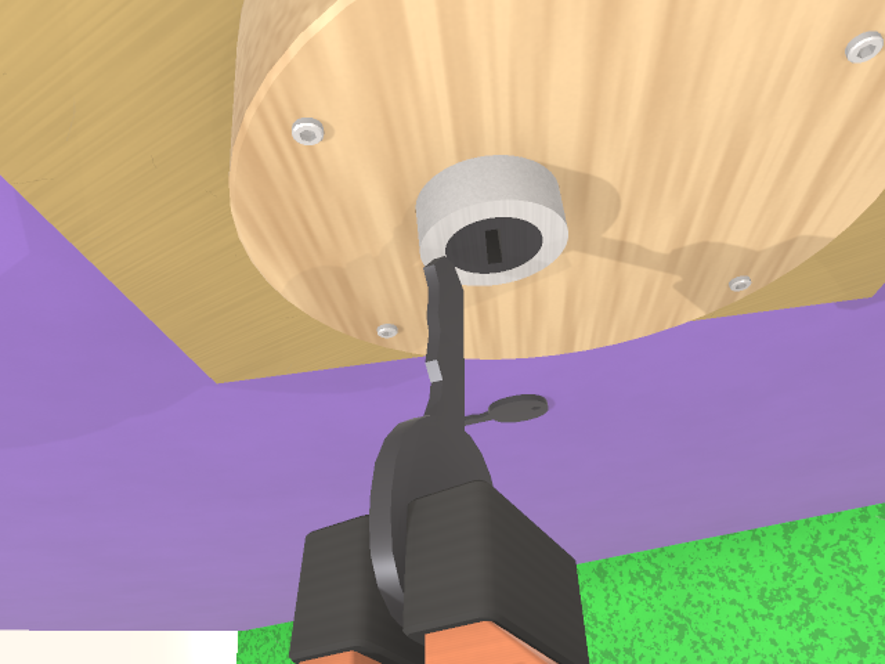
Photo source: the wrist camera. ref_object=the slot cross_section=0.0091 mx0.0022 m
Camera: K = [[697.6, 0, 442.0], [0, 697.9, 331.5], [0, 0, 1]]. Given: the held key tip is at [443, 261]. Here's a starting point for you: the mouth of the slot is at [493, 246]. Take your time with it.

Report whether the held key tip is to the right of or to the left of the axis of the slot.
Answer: left

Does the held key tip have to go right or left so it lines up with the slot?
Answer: right

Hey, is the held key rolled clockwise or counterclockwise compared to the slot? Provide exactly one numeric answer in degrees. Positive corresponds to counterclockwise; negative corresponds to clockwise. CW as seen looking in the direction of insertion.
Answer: 25

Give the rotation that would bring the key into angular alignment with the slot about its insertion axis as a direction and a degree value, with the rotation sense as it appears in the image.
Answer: clockwise 25 deg

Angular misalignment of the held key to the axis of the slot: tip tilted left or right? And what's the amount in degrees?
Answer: right, 6°

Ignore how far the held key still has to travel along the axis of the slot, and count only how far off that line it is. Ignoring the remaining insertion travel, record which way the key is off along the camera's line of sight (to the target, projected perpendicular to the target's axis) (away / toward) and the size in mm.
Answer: Toward, 1 mm

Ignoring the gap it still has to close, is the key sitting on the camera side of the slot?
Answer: Yes
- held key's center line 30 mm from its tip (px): [442, 460]
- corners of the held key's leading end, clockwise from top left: [433, 259], [444, 255], [453, 263], [442, 267]
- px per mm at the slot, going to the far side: 3.7
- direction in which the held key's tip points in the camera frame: [0.01, -0.90, 0.44]
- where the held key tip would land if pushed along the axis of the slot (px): [442, 249]
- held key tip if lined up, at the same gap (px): [495, 258]
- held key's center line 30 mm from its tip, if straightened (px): [465, 457]
